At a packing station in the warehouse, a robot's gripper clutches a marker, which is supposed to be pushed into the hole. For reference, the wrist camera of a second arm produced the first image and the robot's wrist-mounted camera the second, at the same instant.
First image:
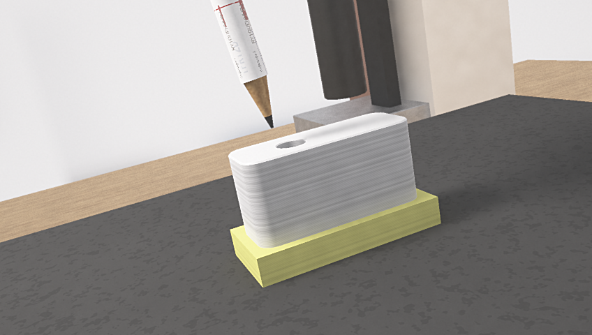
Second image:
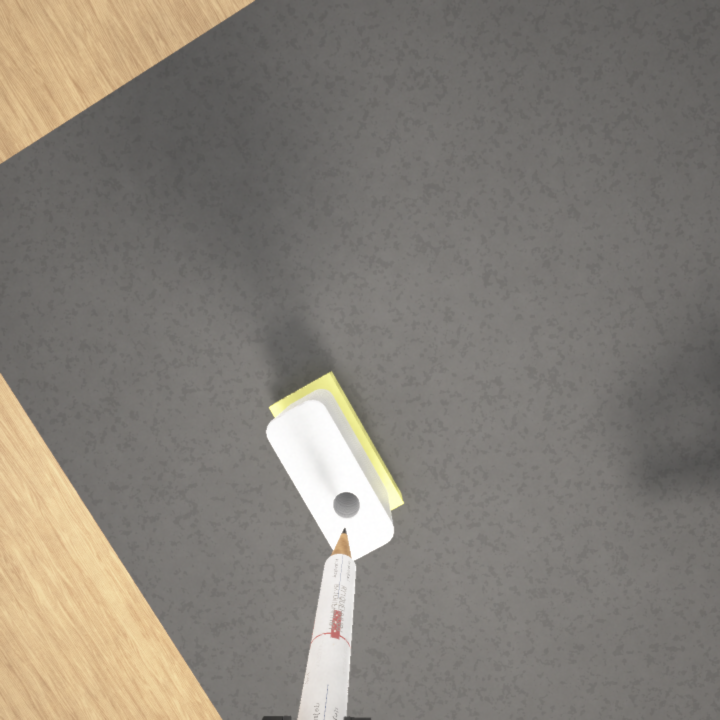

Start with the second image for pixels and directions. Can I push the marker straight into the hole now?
No. Swing the marker's back end 9° closer to the camera, pivoting on its leading end. Move the marker 7.2 mm closer to the camera. Then slide it straight in.

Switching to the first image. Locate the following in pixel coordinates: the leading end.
(272, 127)

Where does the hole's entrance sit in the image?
(291, 143)

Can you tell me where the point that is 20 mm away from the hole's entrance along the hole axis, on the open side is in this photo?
(282, 101)

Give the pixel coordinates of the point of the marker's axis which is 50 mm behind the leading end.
(234, 22)

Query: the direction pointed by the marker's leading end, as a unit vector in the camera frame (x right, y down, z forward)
[0.33, 0.92, 0.22]

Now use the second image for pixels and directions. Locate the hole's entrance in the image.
(346, 505)

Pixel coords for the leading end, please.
(344, 528)

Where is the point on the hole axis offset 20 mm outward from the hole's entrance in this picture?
(344, 526)

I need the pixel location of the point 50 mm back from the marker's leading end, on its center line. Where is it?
(332, 627)

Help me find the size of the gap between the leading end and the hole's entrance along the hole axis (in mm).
8.7 mm

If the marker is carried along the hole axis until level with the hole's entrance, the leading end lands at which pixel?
(345, 519)

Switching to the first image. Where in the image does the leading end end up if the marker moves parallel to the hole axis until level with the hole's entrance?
(275, 145)

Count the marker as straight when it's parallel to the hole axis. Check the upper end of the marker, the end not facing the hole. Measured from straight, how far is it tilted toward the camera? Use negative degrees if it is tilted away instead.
-3°
